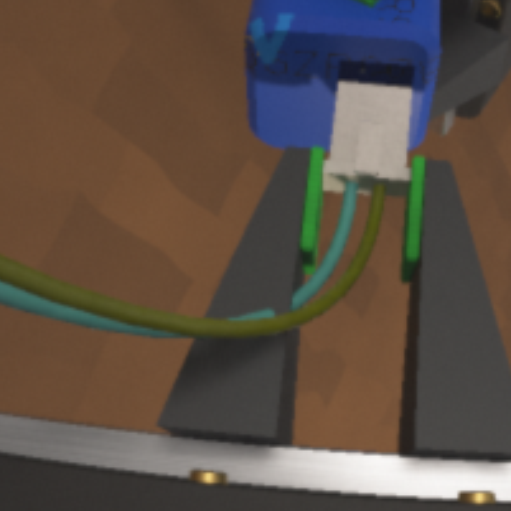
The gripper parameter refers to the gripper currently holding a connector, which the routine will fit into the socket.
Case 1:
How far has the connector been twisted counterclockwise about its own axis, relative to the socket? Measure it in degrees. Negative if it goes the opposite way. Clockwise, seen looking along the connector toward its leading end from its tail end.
1
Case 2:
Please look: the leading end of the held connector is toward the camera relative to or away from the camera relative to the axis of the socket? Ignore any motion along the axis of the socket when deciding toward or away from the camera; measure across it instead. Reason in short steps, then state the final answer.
Leading end at (374, 93), socket at (375, 78)
Gap along the axis ≈ 1.2 mm
Pushed straight in, it lands at (374, 88)
Its miss has a component of 10.0 px away from the camera
Scale that way ≈ 4.37 px/mm
Offset = 10.0 / 4.37 = 2.3 mm
Answer: Away
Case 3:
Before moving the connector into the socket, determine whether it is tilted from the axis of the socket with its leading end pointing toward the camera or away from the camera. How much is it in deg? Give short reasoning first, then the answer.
Leading end at (374, 93)
10 mm back along its center line: (368, 151)
If it were straight, that would be at (372, 142)
The difference has a component of 11.1 px away from the camera
At about 4.19 px/mm, that's 11.1 / 4.19 = 2.6 mm
Its tail end leans asin(2.6 / 10) = 15° that way, so its leading end points toward the camera
Answer: Toward, 15 degrees
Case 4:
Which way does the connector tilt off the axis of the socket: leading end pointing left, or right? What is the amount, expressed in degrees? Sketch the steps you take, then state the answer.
Leading end at (374, 93)
10 mm back along its center line: (368, 151)
If it were straight, that would be at (372, 142)
The difference has a component of 2.9 px left
At about 6.57 px/mm, that's 2.9 / 6.57 = 0.4 mm
Its tail end leans asin(0.4 / 10) = 2° that way, so its leading end points right
Answer: Right, 2 degrees
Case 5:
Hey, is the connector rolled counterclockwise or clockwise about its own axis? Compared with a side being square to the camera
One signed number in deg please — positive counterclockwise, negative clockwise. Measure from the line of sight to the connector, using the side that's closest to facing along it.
0
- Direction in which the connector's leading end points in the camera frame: [0.04, -0.95, 0.32]
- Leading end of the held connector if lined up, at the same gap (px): (375, 83)
